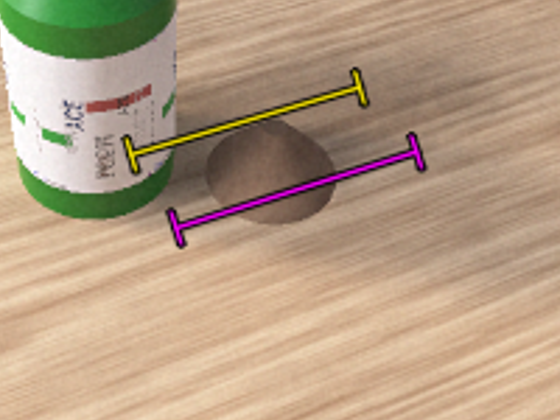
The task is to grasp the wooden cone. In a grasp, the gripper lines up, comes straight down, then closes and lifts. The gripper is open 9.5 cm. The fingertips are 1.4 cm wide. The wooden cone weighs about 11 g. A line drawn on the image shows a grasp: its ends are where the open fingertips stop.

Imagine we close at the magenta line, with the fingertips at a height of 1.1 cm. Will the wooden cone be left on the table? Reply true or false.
true
